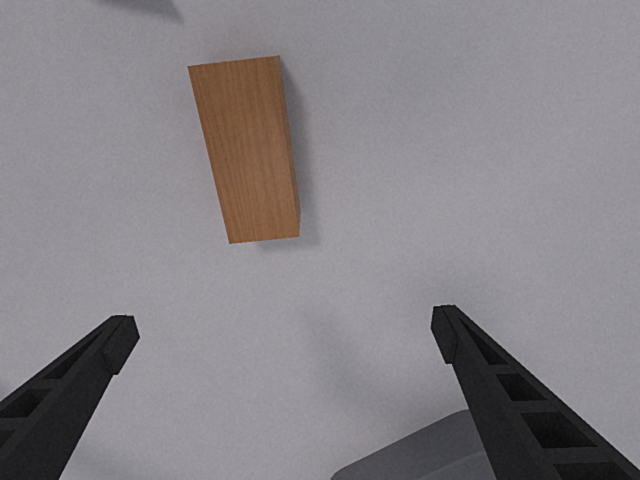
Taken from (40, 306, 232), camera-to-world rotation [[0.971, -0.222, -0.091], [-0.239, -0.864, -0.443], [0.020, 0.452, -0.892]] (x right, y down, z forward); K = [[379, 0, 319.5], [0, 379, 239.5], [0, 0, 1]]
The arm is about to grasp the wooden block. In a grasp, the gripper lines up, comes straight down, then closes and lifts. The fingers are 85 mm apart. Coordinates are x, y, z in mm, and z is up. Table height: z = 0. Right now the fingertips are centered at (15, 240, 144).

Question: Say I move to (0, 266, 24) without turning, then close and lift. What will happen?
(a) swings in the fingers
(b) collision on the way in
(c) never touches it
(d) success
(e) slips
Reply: d

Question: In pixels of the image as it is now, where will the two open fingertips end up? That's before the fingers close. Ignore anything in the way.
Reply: (179, 151) and (335, 147)

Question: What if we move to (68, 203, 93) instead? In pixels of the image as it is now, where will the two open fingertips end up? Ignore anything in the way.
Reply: (334, 288) and (527, 282)

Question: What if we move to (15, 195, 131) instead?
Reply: (206, 394) and (434, 386)

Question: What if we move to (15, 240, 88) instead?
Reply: (192, 238) and (393, 232)

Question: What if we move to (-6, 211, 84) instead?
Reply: (176, 297) and (357, 291)

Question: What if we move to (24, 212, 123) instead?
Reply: (218, 341) and (446, 333)

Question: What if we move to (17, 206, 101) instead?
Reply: (217, 319) and (414, 313)

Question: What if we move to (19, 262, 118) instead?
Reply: (149, 220) and (411, 212)

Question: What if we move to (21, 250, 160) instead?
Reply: (112, 331) and (467, 320)
